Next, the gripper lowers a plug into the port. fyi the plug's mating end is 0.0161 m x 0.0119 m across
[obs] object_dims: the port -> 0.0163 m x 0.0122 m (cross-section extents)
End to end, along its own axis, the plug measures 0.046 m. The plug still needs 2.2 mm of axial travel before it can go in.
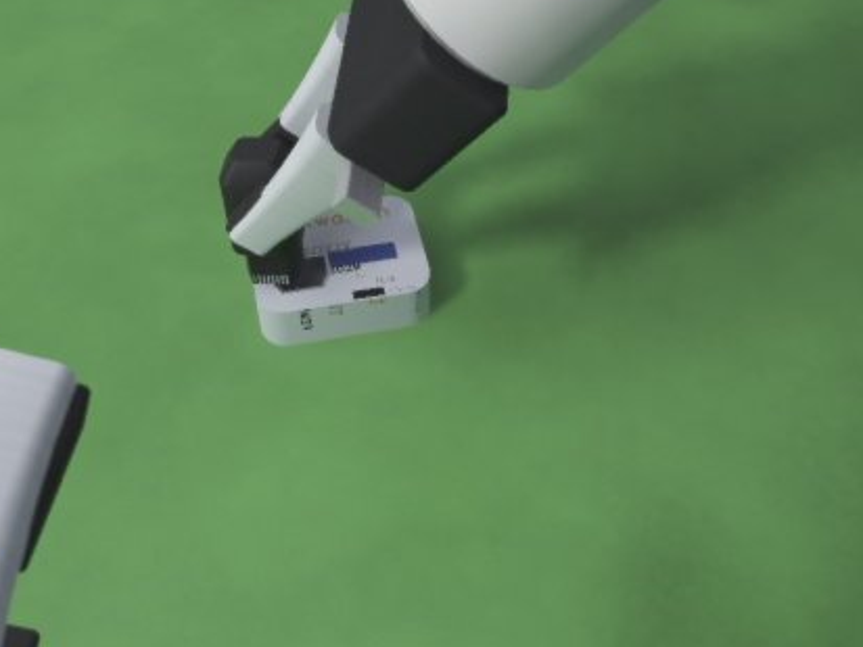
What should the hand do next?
Tilt the plug's top 4° towards the camera, pivoting on its bottom. Roll it 16° counterclockwise, as seen from its top. Move the plug 7.3 mm right. Then slide it straight in.
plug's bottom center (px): [275, 271]
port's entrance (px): [300, 273]
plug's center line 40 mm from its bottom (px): [258, 167]
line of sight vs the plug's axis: 47°
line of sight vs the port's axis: 42°
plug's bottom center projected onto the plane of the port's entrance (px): [276, 276]
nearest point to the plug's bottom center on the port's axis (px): [299, 268]
